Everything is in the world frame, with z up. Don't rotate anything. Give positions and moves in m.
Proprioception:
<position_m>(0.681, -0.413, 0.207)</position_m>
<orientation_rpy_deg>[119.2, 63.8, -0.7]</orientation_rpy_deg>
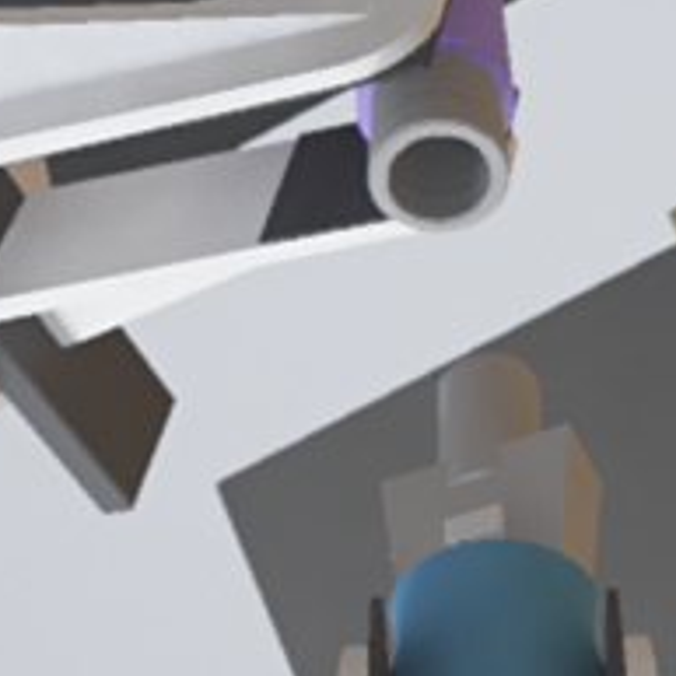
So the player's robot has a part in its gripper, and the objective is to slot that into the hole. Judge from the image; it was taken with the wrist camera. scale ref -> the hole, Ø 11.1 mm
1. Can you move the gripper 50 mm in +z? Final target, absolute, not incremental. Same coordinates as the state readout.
(0.681, -0.413, 0.257)

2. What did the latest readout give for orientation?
[119.2, 63.8, -0.7]
